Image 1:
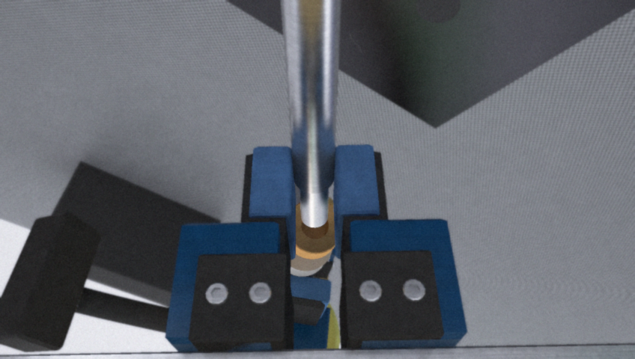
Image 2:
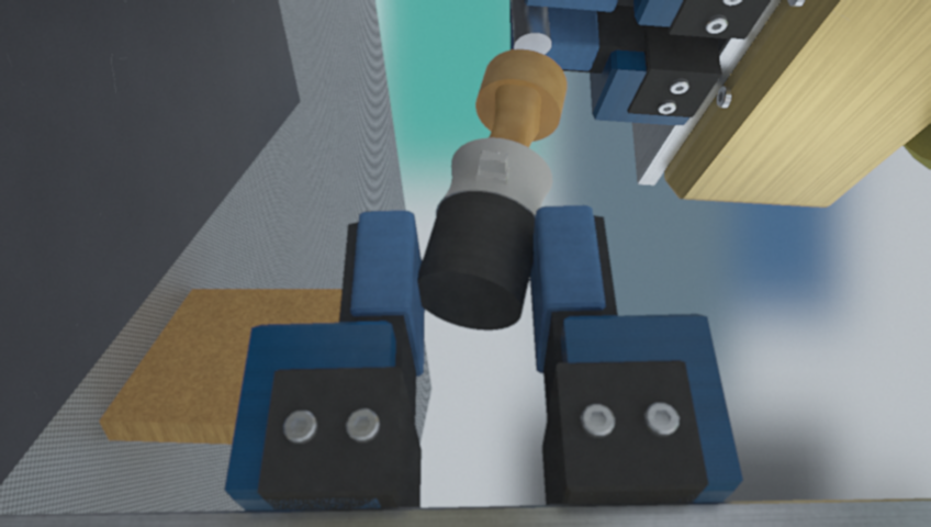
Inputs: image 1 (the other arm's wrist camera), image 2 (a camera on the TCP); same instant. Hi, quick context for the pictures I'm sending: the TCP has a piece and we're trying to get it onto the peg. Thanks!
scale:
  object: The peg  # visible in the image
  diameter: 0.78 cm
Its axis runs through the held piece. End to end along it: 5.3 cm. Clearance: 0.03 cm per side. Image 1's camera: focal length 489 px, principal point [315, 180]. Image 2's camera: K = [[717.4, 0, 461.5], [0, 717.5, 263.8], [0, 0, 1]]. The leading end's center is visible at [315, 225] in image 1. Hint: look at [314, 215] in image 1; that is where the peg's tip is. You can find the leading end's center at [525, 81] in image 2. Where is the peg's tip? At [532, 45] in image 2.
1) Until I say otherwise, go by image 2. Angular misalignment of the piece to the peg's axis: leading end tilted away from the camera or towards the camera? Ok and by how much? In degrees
12° away
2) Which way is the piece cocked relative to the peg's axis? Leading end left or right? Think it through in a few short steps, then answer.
Leading end at [525, 81]
50 mm back along its center line: [471, 286]
If it were straight, that would be at [545, 312]
The difference has a component of 68.2 px left
At about 5.77 px/mm, that's 68.2 / 5.77 = 11.8 mm
Its back end leans asin(11.8 / 50) = 14° that way, so its leading end points right
Answer: Right
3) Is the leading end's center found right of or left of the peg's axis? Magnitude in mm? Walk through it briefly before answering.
Leading end at [525, 81], peg at [532, 45]
Gap along the axis ≈ 9.0 mm
Pushed straight on, it lands at [522, 46]
Its miss has a component of 10.2 px left
Scale that way ≈ 4.8 px/mm
Offset = 10.2 / 4.8 = 2.1 mm
Answer: 2.1 mm left
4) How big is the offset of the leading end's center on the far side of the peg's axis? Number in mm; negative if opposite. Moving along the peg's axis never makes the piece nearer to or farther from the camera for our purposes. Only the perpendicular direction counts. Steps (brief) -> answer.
Image 2: leading end at [525, 81], peg at [532, 45]
Image 1: leading end at [315, 225], peg at [314, 215]
Let g be the gap along the axis, d the offset away from image 2's camera, and s the offset to the right in image 2
s ≈ -2.1 mm
In image 2 it looks 6.8 mm out along the axis: 0.77 g + 0.63 d + 0.01 s = 6.8
In image 1 it looks 0.1 mm across the axis (right is positive): 0.97 d - 0.23 s = 0.1
Solving: g = 9.2 mm, d = -0.4 mm
Answer: -0.4
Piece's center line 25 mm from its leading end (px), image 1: [305, 243]
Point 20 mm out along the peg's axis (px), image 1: [315, 248]
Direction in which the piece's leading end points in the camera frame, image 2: [0.23, -0.82, 0.52]
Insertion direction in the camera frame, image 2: [-0.03, -0.92, 0.39]
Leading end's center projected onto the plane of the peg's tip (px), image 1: [314, 209]
